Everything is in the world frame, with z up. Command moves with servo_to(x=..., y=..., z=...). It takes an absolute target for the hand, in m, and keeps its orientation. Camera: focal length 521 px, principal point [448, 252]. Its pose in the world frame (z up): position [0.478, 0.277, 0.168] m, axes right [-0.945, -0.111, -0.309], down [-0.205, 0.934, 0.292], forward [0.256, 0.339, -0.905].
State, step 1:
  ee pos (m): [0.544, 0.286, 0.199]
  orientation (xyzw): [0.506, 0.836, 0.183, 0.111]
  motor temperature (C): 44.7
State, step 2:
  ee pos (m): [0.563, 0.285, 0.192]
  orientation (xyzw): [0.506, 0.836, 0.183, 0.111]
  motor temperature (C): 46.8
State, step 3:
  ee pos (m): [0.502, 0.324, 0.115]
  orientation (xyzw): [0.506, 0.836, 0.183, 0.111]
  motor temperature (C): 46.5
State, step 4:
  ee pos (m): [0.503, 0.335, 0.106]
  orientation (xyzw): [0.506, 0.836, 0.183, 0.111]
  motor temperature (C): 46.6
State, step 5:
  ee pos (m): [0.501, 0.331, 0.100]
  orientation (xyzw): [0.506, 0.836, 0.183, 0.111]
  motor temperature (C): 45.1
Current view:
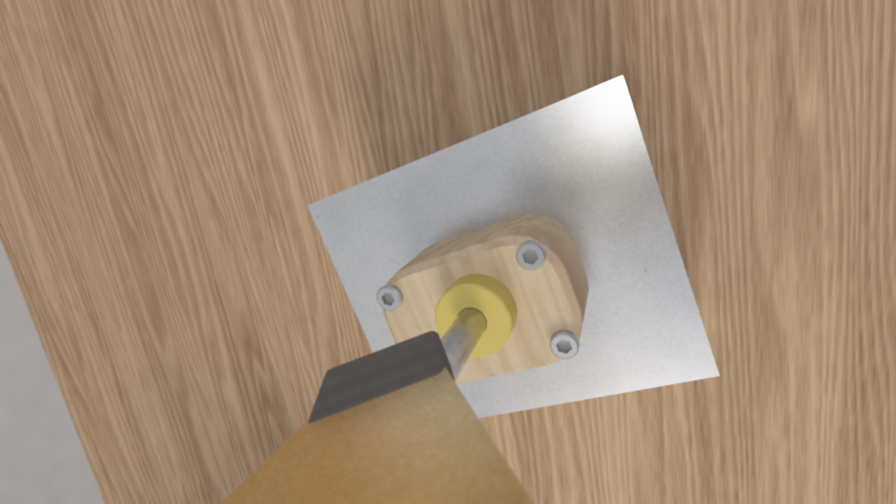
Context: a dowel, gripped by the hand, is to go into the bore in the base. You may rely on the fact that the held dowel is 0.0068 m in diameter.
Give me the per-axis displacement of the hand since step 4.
[-0.002, -0.004, -0.006]
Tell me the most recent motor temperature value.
45.1 C
